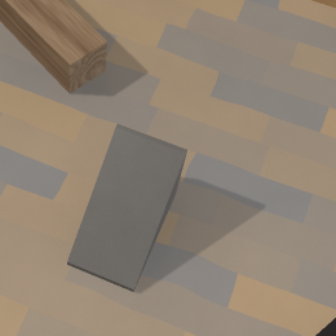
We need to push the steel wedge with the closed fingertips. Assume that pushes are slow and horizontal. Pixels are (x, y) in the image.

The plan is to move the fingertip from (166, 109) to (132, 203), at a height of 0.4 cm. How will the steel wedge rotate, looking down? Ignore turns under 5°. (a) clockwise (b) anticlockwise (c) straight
c
